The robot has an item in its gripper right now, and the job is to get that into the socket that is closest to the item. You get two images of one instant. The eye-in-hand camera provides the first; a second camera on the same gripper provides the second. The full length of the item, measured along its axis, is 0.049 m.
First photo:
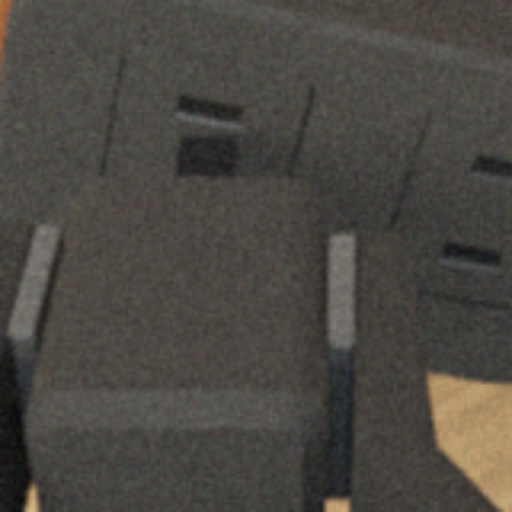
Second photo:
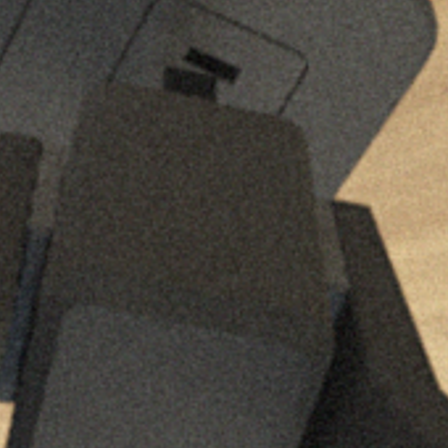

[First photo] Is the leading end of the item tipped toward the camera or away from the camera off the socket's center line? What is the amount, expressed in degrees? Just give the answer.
0.0°
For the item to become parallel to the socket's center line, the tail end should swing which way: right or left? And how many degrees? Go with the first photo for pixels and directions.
0.0°
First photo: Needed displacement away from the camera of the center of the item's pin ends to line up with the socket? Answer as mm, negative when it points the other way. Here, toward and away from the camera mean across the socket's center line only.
-1
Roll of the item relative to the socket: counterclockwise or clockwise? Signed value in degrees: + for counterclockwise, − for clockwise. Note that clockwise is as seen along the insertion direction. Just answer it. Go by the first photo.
+12.9
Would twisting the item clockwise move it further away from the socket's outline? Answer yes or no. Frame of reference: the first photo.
No
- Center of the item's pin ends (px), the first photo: x=211, y=187
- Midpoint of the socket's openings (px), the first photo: x=199, y=158
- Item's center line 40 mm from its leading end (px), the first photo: x=187, y=449
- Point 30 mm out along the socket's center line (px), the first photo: x=181, y=334
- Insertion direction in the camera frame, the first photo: [0.00, -0.59, 0.81]
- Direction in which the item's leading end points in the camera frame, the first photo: [0.00, -0.59, 0.81]
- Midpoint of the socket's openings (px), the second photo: x=188, y=106
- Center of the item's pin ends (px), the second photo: x=177, y=118
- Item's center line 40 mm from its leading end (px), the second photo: x=164, y=354
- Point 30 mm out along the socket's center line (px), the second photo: x=182, y=260
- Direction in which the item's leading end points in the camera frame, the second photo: [0.04, -0.43, 0.90]
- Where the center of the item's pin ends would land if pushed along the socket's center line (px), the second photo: x=178, y=98
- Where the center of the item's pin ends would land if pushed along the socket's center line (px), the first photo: x=213, y=163
